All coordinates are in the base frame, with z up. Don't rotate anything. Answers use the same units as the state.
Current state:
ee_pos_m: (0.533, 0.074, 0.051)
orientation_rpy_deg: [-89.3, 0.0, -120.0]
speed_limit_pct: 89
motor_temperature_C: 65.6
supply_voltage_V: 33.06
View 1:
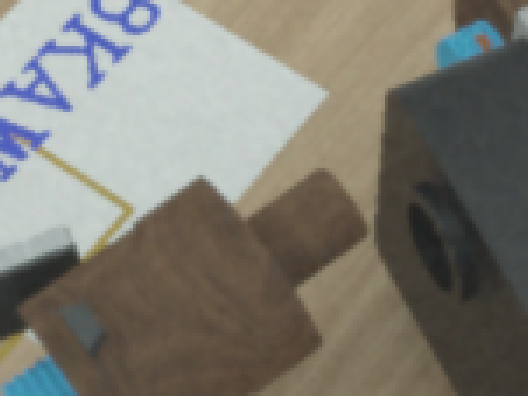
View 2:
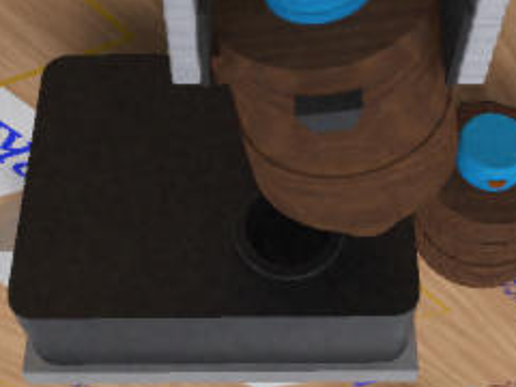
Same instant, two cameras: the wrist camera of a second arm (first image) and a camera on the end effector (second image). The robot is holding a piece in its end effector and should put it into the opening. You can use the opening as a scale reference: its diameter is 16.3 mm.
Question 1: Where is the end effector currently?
(0.533, 0.074, 0.051)
